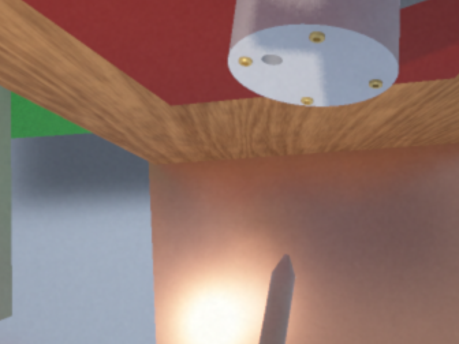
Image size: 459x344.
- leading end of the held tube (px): (286, 255)
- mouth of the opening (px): (272, 59)
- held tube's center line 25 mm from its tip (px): (275, 323)
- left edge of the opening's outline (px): (261, 58)
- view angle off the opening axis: 61 deg
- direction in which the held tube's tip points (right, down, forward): [0.18, -0.78, 0.60]
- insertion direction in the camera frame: [0.11, -0.94, 0.33]
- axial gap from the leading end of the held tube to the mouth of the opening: 86.9 mm
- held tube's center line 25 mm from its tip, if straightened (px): (280, 328)
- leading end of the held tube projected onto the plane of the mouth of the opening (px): (305, 44)
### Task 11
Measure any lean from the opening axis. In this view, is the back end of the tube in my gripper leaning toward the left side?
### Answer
Yes
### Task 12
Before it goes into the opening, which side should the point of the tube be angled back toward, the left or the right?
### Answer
It should be angled back toward the left.
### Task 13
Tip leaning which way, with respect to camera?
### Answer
Away from the camera.
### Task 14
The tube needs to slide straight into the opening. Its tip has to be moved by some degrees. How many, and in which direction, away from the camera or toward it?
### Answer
18 degrees, toward the camera.
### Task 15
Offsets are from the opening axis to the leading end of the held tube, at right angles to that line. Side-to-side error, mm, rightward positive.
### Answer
13.6 mm
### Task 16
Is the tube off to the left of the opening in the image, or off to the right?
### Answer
It's off to the right.
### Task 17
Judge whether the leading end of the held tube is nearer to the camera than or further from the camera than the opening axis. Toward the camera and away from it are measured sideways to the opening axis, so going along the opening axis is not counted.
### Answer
nearer
